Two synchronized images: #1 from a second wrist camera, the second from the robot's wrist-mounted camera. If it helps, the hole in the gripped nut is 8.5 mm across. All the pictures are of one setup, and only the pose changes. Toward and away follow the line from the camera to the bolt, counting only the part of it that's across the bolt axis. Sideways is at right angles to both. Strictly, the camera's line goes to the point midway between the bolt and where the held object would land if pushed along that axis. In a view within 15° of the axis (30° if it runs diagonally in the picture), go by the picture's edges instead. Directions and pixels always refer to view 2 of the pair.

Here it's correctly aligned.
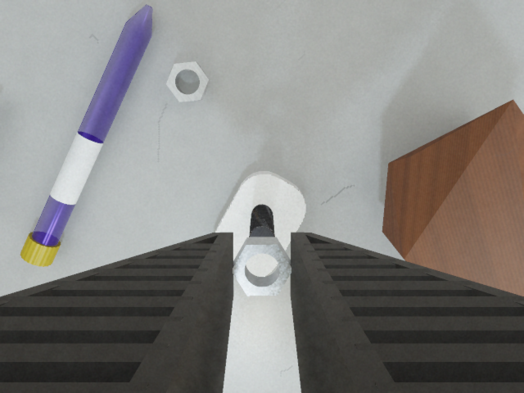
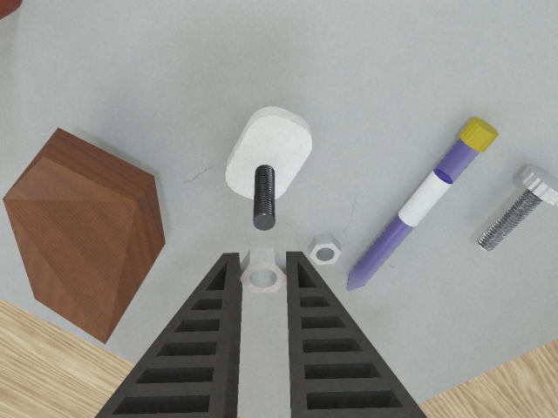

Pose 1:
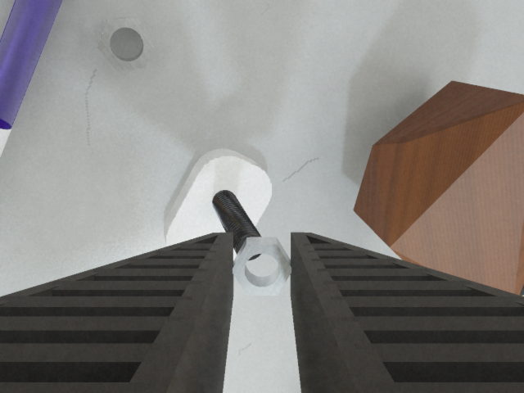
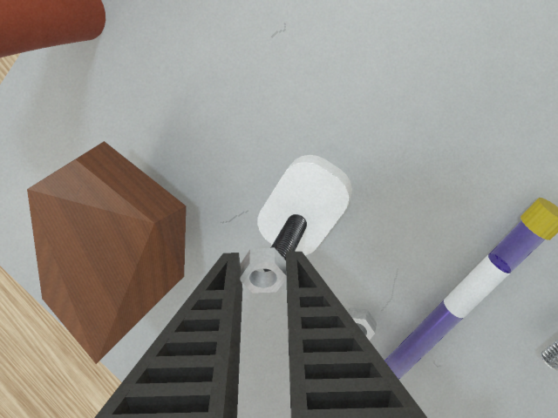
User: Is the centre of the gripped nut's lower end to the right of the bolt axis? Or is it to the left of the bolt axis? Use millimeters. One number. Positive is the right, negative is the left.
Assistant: -3
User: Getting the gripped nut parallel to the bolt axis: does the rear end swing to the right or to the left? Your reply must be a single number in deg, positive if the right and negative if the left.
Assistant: -20
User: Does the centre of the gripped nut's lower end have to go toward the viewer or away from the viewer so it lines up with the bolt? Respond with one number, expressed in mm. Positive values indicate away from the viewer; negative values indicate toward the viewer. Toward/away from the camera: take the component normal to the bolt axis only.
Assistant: 2
